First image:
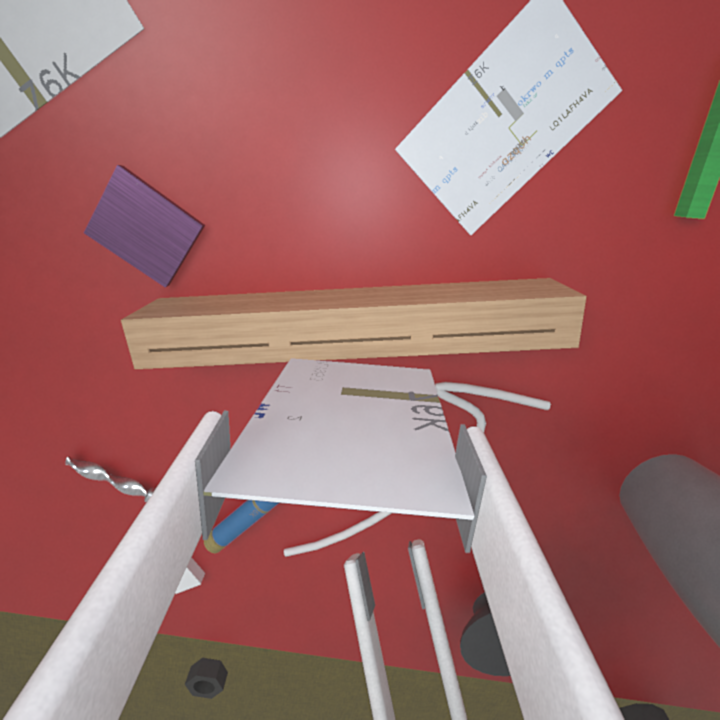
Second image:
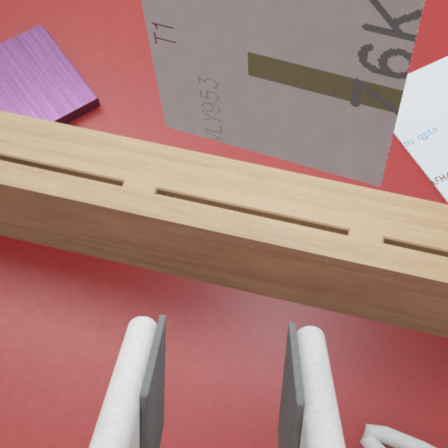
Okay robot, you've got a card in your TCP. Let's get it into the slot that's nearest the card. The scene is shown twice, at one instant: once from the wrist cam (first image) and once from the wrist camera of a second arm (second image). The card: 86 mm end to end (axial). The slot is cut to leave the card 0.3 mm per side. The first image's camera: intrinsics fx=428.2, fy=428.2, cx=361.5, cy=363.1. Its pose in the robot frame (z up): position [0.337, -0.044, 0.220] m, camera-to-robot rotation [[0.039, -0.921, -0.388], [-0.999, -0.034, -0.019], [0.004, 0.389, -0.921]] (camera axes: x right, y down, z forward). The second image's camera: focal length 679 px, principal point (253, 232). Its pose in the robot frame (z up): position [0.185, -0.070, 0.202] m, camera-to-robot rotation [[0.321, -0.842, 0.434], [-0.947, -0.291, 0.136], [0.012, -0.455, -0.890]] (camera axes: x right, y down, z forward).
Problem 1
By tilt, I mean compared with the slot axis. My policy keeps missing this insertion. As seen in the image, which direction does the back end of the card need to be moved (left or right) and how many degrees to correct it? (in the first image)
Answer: Right, 3.2 degrees
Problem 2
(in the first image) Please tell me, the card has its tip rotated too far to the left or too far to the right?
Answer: Too far to the right.
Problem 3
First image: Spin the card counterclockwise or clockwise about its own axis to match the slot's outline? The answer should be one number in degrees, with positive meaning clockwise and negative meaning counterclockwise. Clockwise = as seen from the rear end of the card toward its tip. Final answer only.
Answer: -6.9
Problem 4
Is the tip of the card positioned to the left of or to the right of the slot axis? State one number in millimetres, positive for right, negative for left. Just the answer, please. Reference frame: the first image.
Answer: 4
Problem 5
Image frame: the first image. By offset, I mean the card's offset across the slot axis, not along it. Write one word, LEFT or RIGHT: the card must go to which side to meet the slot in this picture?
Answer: LEFT
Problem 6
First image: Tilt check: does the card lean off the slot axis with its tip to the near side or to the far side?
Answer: Far side
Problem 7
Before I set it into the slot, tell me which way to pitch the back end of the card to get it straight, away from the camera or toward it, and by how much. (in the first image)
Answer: Away from the camera by 4.0°
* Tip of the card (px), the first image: (360, 364)
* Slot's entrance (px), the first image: (350, 341)
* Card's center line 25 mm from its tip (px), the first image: (356, 389)
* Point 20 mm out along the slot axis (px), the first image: (349, 357)
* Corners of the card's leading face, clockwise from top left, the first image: (294, 358), (426, 369), (426, 371), (294, 360)
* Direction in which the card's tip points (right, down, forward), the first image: [0.05, -0.32, 0.95]
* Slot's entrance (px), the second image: (250, 211)
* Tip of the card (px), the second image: (270, 155)
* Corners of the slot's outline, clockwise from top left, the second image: (159, 188), (345, 229), (344, 234), (158, 193)
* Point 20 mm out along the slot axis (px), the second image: (251, 172)
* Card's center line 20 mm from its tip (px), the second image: (270, 96)
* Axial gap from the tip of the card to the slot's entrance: 29 mm
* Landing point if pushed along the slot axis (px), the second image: (266, 213)
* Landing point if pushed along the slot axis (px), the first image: (360, 339)
